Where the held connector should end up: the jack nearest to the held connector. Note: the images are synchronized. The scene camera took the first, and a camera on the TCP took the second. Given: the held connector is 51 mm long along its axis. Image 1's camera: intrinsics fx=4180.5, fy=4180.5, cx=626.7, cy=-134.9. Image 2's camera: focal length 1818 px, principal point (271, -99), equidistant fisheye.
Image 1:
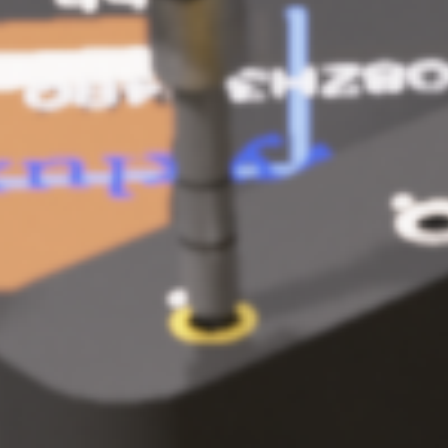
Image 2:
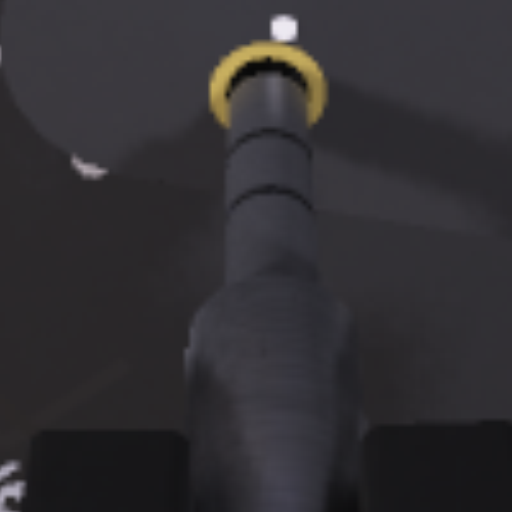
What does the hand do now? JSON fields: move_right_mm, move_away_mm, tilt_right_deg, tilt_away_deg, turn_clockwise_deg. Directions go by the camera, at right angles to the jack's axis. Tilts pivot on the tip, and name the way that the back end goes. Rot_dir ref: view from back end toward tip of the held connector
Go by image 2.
{"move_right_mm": 0.0, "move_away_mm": 0.0, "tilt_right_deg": 0, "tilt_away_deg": 0, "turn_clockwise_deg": 0}
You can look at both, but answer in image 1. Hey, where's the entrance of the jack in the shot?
(213, 320)
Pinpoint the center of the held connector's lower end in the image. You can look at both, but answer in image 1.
(213, 309)
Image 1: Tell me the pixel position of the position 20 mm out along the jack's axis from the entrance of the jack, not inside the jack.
(204, 160)
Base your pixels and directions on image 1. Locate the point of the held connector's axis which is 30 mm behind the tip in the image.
(198, 66)
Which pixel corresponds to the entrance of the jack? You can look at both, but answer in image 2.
(267, 93)
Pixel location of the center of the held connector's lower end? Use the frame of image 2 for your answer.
(268, 102)
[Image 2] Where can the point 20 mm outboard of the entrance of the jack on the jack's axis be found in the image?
(271, 239)
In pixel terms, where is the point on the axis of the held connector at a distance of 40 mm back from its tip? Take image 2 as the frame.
(275, 445)
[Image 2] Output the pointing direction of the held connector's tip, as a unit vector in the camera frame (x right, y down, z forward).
[-0.01, -0.42, 0.91]
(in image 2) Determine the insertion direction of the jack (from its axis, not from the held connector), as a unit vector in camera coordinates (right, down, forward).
[-0.01, -0.42, 0.91]
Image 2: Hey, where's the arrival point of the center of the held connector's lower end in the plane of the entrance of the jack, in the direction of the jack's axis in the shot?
(267, 93)
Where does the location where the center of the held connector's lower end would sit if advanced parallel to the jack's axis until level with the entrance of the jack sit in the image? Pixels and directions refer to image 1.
(213, 320)
